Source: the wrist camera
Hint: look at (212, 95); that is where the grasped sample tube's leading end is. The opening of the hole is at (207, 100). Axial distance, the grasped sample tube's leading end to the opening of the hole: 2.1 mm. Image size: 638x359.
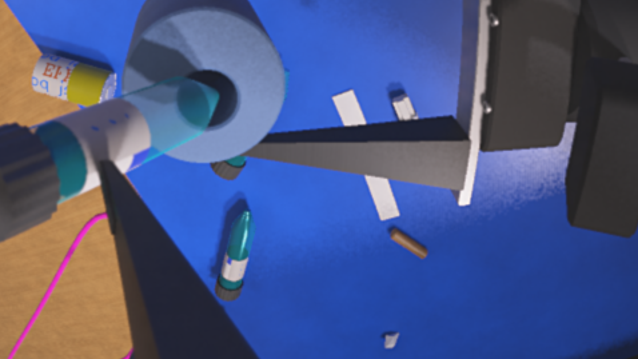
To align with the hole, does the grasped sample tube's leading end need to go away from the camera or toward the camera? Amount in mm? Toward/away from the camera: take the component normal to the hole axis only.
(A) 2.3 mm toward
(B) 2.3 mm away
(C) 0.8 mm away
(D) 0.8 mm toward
B

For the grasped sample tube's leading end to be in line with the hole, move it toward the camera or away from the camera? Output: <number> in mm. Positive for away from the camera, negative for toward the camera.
2.3

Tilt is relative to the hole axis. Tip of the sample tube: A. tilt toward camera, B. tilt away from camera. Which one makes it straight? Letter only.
A

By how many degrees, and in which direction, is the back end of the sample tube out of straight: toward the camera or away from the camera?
12°, toward the camera

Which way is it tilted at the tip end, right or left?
right

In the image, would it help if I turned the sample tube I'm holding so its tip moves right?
No

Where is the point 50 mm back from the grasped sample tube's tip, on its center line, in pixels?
(121, 133)

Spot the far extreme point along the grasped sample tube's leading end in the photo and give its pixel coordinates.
(212, 102)

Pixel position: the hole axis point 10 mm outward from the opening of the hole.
(208, 111)

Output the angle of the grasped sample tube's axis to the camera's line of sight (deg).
34°

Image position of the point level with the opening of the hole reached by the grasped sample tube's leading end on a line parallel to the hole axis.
(212, 93)
